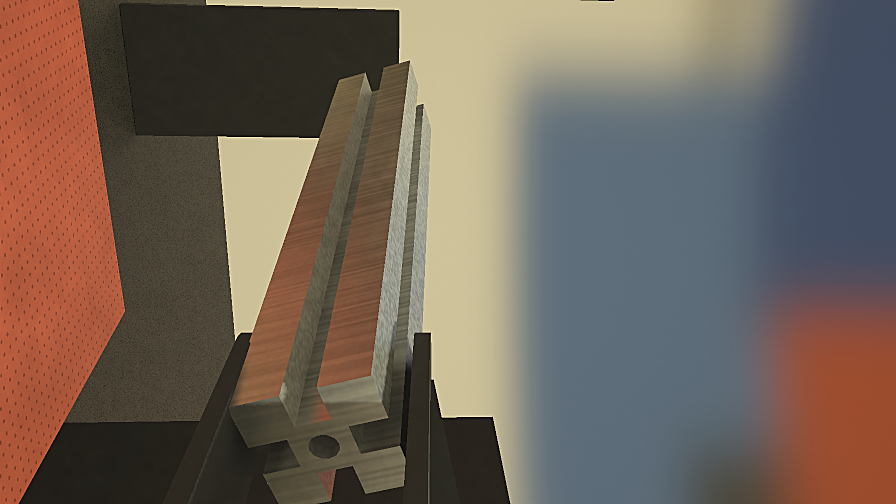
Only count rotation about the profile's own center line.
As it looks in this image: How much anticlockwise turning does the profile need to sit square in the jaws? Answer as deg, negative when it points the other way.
-16

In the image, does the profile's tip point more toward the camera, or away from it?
Away
